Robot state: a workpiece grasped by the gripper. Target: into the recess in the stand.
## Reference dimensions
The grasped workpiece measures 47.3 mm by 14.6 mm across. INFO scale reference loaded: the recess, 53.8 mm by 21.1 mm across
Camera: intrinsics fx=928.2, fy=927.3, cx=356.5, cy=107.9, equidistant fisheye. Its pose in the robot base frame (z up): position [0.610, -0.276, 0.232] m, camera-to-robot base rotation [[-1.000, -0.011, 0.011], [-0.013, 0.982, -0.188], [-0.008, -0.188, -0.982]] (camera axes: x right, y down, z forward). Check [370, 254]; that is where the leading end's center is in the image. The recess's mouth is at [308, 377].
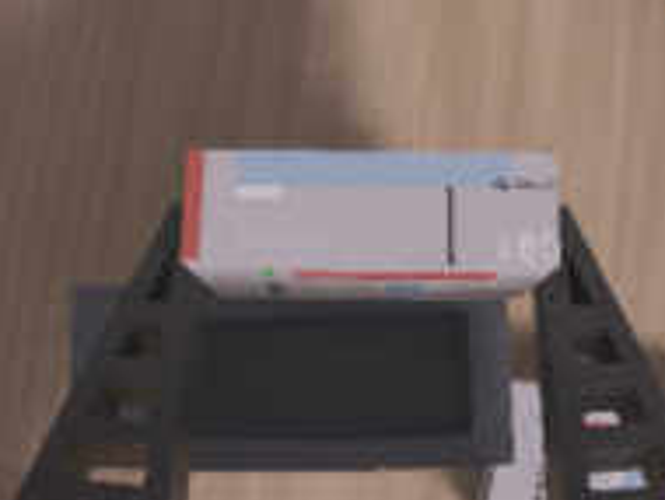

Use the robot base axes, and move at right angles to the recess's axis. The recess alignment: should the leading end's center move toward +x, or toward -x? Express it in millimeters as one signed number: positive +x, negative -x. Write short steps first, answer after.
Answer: Move to the right ≈ -10.3 mm, along [-1.00, -0.01, 0.00]
Move toward the bottom of the picture ≈ 19.3 mm, along [-0.01, 0.99, 0.15]
x: -10.3 × -1.0 + 19.3 × -0.01 = 10.1 mm
Answer: +10.1
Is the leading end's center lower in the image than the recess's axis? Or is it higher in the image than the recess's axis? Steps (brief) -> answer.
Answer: Leading end at [370, 254], recess at [308, 377]
Gap along the axis ≈ 9.6 mm
Pushed straight in, it lands at [370, 264]
Its miss has a component of 113.5 px toward the top of the picture
Scale that way ≈ 5.89 px/mm
Offset = 113.5 / 5.89 = 19.3 mm
Answer: Higher
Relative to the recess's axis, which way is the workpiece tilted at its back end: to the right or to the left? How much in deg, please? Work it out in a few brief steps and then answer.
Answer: Leading end at [370, 254]
30 mm back along its center line: [370, 212]
If it were straight, that would be at [370, 212]
The difference has a component of 0.0 px to the right
At about 7.83 px/mm, that's 0.0 / 7.83 = 0.0 mm
Its back end leans asin(0.0 / 30) = 0° that way
Answer: 0°
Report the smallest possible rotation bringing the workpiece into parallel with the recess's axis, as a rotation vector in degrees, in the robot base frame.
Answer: [0, 0, 0]
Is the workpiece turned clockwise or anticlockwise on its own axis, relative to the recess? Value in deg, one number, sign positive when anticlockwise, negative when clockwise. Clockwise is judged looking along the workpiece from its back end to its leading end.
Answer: -2
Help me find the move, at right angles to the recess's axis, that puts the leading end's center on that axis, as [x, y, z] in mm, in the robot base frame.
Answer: [10.0, 19.2, 2.8]
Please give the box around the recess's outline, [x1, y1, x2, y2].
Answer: [149, 310, 472, 438]
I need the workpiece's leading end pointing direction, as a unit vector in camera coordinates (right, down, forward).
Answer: [0.01, 0.33, 0.94]
